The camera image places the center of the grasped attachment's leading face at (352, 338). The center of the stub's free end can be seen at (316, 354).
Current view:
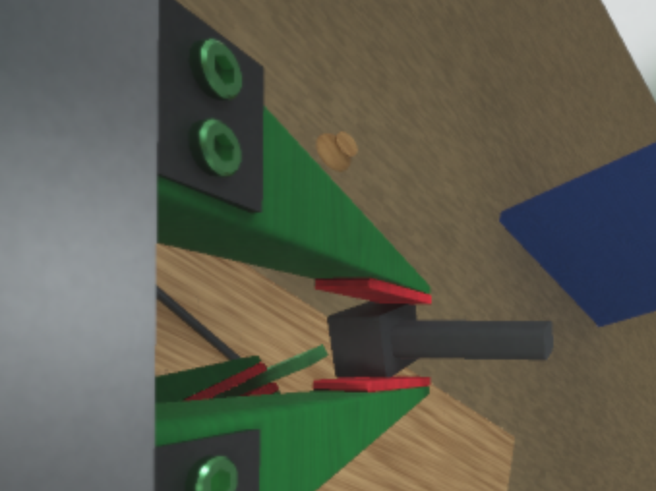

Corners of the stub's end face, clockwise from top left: (303, 354), (322, 344), (329, 355), (310, 366)
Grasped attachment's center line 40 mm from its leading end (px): (523, 339)
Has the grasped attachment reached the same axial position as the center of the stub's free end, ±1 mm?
No
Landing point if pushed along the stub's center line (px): (324, 349)
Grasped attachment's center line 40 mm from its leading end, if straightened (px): (506, 273)
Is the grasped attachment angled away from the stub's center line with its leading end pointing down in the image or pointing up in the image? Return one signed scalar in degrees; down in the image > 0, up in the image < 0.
-21
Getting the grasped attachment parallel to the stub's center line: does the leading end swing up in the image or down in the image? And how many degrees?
Down, 21°
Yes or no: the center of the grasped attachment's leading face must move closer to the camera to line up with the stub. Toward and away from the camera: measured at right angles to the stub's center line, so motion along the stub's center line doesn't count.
Yes
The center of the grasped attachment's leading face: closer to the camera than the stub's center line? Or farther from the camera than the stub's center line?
Farther
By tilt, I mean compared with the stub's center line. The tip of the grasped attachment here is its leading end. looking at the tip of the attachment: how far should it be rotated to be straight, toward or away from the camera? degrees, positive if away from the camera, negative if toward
+3°
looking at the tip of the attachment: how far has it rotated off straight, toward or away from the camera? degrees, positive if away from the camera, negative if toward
-3°
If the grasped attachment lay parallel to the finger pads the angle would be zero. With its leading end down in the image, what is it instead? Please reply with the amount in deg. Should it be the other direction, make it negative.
0
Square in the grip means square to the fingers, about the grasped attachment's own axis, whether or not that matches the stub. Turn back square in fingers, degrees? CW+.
+16°
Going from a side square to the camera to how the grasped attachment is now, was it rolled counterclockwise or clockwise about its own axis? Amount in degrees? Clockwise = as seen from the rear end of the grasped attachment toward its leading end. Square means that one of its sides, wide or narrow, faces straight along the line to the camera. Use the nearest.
Counterclockwise, 14°
